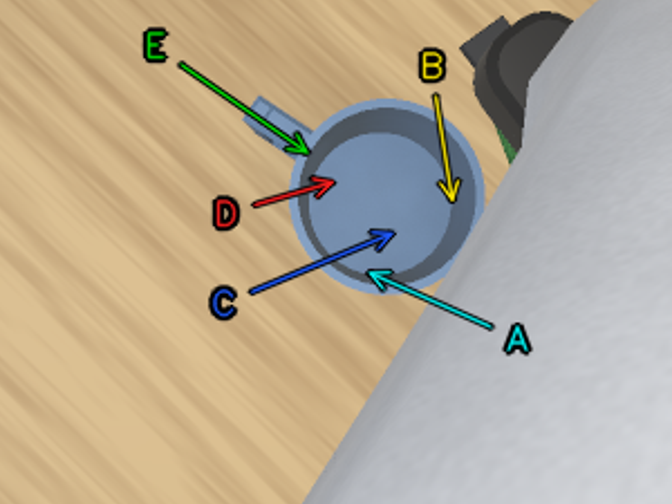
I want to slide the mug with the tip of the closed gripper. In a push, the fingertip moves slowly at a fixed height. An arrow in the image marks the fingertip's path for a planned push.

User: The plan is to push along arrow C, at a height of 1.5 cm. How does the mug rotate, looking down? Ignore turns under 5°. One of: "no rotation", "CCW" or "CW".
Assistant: CCW
